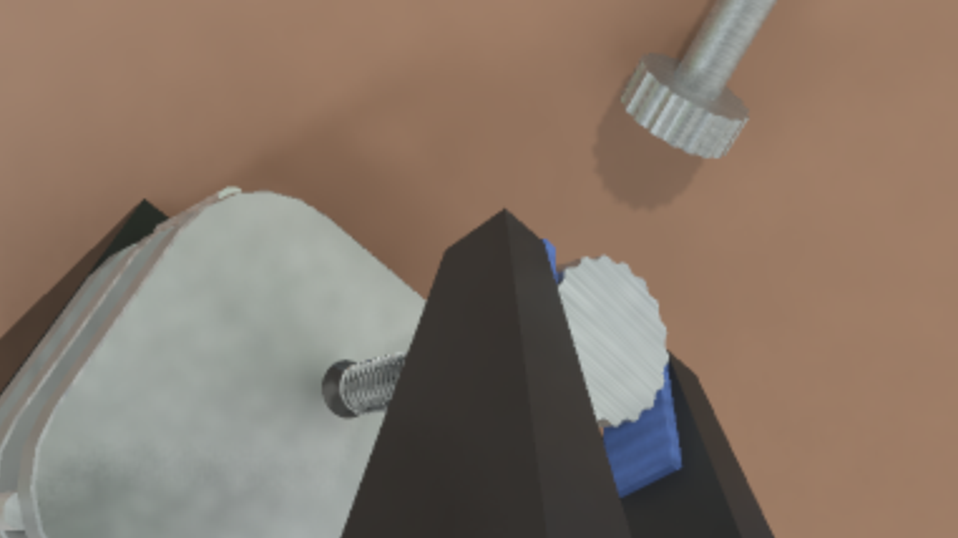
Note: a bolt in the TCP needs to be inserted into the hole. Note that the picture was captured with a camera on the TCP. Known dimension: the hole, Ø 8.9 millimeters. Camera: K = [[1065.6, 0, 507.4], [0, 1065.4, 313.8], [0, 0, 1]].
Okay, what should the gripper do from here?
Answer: It's lined up and straight, so guide it straight in.
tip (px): (361, 388)
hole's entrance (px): (347, 389)
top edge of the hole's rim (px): (342, 360)
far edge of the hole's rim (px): (372, 384)
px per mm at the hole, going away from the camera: 5.7
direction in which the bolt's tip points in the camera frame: [-0.64, 0.16, 0.75]
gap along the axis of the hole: 4.2 mm
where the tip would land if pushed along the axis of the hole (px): (346, 391)
